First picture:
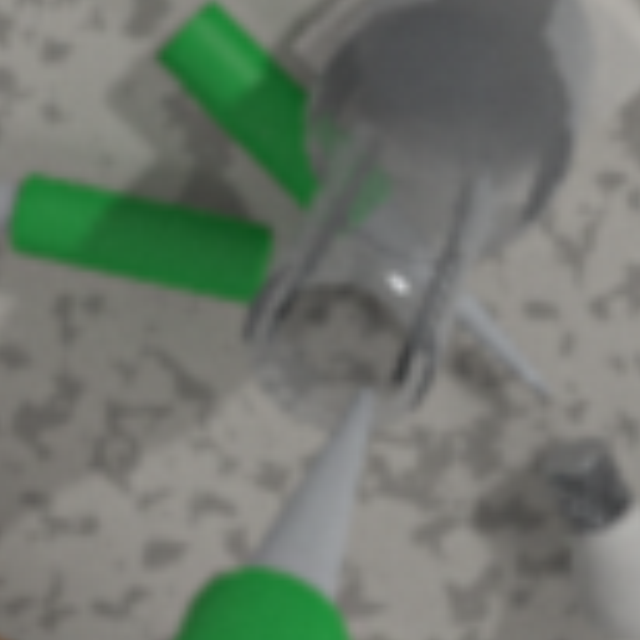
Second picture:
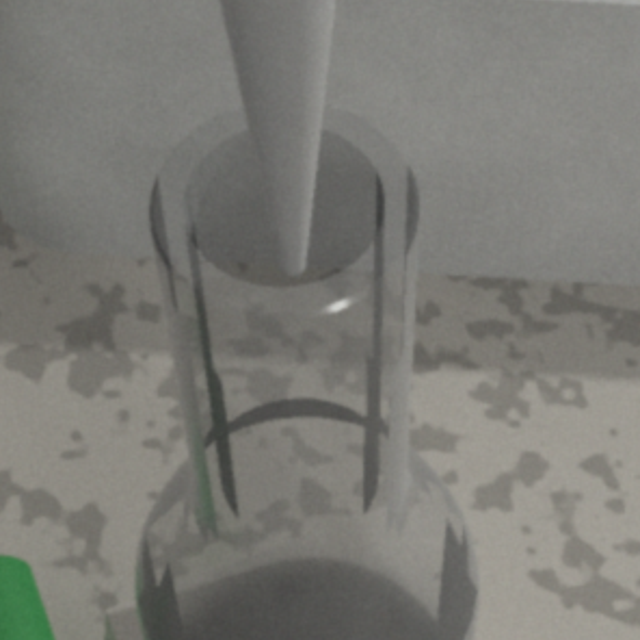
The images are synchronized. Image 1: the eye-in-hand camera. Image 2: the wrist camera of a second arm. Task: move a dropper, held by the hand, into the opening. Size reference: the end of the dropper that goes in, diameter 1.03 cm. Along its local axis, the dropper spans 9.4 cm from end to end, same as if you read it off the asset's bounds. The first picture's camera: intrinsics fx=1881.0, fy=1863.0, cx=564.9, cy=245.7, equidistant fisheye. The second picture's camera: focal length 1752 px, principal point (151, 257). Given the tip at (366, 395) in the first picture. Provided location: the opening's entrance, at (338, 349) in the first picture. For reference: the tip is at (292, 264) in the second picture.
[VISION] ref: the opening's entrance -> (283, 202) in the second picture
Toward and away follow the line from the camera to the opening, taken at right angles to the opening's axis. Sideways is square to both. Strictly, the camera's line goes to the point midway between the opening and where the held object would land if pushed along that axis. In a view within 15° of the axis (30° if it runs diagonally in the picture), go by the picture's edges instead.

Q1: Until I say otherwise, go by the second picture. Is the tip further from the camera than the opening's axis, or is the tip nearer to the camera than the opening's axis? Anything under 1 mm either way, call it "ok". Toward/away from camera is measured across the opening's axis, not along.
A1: nearer

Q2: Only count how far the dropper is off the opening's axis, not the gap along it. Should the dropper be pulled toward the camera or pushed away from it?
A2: pushed

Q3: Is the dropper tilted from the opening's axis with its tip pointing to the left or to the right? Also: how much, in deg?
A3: 0°
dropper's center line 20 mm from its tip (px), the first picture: (330, 483)
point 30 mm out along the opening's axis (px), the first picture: (277, 482)
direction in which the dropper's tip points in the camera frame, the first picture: [0.09, -0.38, 0.92]
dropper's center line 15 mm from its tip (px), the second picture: (285, 148)
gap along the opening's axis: 0.2 mm
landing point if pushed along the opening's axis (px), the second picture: (292, 266)
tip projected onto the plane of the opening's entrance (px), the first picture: (366, 394)
